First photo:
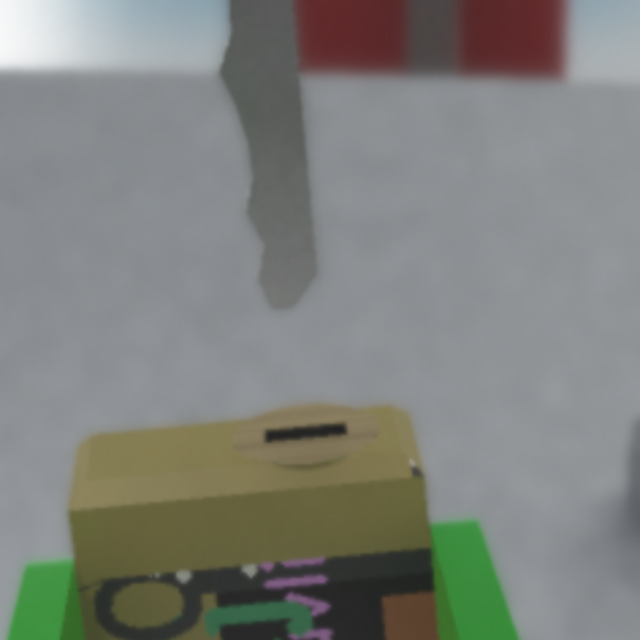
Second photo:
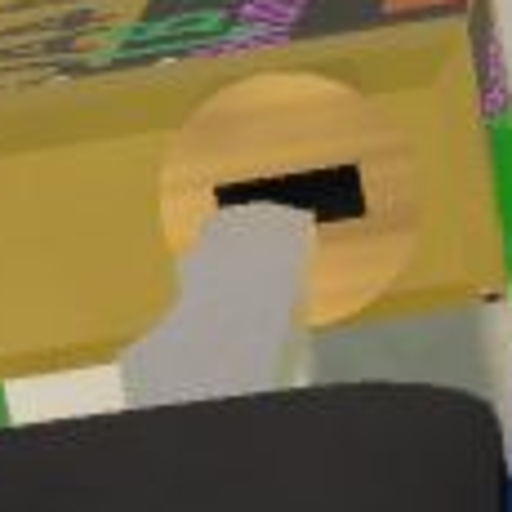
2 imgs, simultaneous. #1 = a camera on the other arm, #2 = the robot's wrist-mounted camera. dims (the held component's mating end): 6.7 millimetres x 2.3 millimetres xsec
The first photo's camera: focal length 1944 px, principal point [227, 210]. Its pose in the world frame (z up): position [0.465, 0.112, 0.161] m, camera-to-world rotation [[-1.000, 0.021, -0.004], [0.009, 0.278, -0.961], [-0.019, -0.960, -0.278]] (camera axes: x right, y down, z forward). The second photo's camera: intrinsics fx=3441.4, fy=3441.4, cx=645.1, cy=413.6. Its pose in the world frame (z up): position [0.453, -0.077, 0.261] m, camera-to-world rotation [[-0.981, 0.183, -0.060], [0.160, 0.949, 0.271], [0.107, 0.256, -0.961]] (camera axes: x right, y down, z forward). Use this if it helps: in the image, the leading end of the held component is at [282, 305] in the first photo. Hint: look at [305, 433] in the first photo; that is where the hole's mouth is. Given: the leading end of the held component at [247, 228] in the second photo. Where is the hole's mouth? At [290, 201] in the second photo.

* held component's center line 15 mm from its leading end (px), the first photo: [265, 138]
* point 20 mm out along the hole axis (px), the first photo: [283, 213]
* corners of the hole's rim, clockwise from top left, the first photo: [263, 430], [345, 422], [347, 435], [264, 443]
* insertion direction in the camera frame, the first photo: [0.10, 0.95, 0.30]
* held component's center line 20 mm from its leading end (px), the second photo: [208, 361]
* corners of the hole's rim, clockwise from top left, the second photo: [212, 186], [357, 162], [367, 215], [223, 239]
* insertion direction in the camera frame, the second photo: [-0.03, -0.29, 0.96]
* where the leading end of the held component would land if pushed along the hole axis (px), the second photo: [266, 172]
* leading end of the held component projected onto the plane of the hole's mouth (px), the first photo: [294, 426]
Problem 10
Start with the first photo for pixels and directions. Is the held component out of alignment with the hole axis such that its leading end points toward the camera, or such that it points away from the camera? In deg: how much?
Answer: 1 degree away
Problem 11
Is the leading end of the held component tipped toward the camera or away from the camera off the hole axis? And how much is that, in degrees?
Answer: 1 degree away
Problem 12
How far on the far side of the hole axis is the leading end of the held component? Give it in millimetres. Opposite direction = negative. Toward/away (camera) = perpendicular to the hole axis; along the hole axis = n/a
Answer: 1.6
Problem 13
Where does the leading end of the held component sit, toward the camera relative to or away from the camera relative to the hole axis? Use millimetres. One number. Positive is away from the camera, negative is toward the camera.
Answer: 1.6
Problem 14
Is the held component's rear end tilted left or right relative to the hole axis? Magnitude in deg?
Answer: 0 degrees
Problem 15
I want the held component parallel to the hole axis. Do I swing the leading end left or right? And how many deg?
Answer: 0 degrees
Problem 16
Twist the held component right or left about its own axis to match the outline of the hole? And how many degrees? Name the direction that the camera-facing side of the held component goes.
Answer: 2 degrees right
